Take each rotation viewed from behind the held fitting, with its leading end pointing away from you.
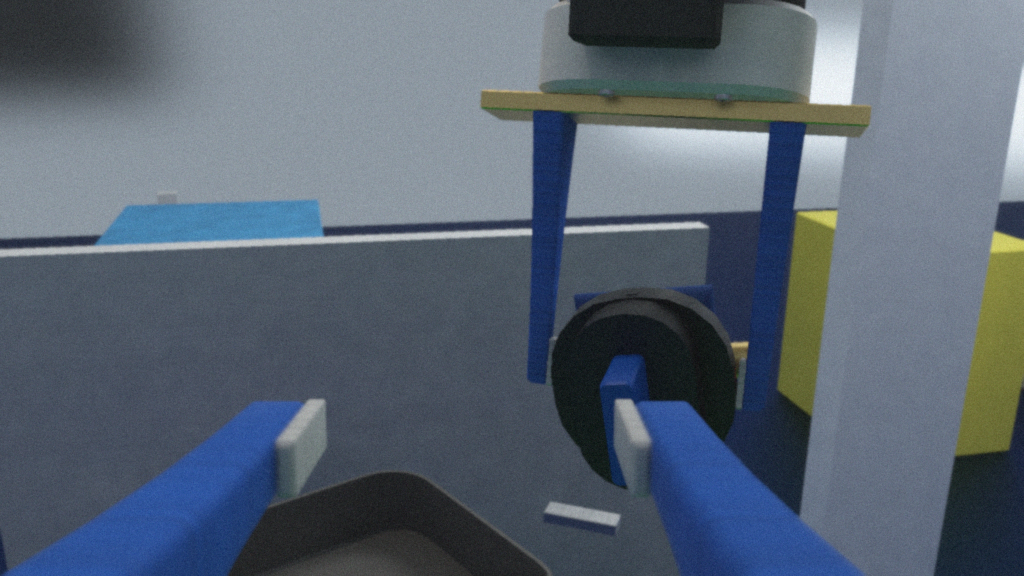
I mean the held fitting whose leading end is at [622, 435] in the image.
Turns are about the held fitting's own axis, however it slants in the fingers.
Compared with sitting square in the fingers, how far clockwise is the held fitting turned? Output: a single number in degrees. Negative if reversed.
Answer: 10
